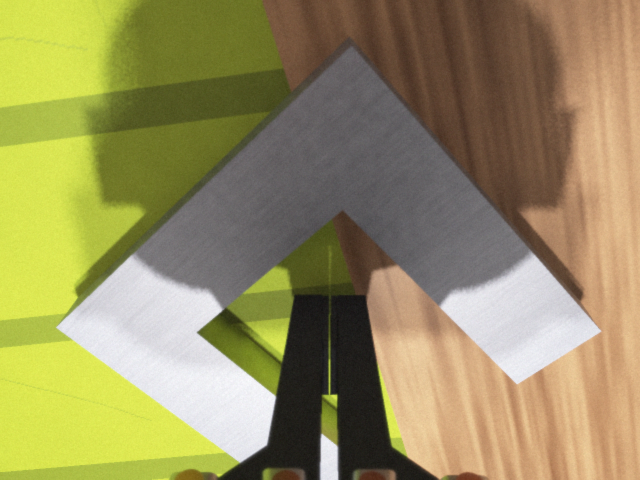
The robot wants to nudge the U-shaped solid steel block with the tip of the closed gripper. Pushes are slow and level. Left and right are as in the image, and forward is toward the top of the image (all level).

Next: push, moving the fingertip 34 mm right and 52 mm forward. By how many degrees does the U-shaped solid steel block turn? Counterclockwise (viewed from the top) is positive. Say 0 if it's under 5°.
14

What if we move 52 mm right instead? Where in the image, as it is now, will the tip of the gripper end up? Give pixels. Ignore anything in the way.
[535, 323]

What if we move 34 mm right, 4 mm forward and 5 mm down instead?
[463, 297]
